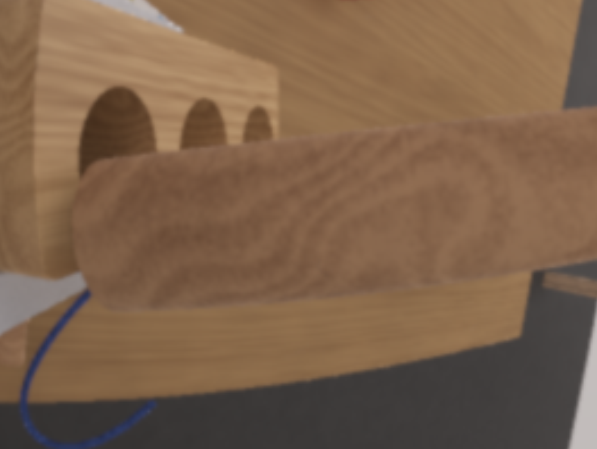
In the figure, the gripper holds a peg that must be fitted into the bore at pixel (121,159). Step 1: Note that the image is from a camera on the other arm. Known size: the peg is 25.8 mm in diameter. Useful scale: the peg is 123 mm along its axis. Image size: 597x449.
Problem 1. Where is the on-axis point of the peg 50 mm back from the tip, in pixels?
[386, 209]
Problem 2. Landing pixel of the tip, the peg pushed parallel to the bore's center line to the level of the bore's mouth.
[103, 234]
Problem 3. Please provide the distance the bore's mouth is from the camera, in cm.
10.8 cm
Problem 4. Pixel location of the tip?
[112, 235]
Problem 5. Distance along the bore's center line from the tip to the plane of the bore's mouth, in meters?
0.0022 m
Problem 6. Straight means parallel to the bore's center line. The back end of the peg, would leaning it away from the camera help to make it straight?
No
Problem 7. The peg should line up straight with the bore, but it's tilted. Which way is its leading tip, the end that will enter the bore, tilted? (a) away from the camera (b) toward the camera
b
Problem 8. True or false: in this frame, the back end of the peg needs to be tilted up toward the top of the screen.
False
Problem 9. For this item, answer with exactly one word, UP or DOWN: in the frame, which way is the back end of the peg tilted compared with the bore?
UP
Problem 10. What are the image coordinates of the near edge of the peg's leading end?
[72, 237]
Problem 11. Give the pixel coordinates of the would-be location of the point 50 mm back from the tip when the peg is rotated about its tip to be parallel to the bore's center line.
[386, 249]
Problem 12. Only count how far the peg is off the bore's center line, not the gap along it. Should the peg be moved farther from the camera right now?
Yes
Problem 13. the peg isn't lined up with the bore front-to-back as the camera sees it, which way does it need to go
back, away from the camera
